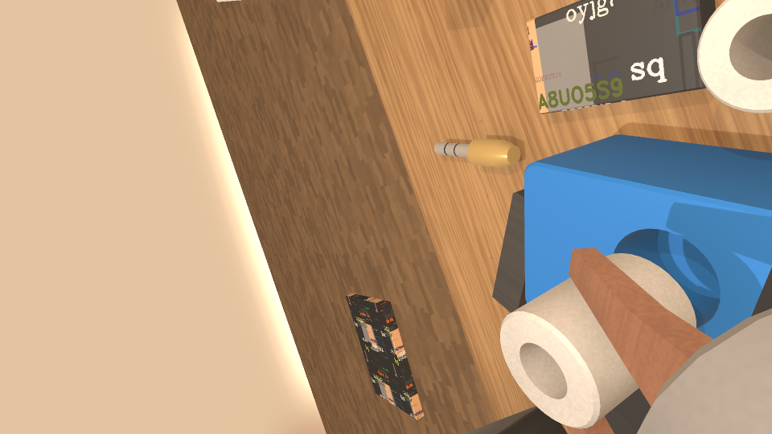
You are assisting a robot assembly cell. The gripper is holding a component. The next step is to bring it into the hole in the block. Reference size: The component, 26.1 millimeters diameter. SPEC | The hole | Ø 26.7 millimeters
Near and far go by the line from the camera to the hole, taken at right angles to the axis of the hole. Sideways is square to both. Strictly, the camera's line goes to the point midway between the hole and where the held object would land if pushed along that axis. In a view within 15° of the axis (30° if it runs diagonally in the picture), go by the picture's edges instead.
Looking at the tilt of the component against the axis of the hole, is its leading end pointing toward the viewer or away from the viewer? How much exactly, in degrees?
toward, 4.3°
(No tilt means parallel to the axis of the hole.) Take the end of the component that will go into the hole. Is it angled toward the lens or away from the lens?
Toward the lens
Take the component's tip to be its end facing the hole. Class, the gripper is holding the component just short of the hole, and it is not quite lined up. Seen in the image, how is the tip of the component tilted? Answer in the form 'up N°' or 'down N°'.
up 2.1°
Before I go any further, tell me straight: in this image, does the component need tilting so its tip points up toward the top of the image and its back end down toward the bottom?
No
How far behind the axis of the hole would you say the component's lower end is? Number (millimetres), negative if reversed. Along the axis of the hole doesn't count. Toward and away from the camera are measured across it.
-0.4
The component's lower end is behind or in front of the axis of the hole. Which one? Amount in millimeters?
in front, 0.4 mm
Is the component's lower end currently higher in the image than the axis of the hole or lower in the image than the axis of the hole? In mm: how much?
lower, 2.1 mm
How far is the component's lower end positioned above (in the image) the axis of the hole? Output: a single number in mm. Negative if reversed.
-2.1
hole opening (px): [660, 279]
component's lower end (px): [638, 304]
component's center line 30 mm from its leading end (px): [548, 366]
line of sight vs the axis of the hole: 38.7°
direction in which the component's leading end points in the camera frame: [0.84, -0.36, 0.40]
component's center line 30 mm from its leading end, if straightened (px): [550, 358]
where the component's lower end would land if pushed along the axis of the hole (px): [667, 286]
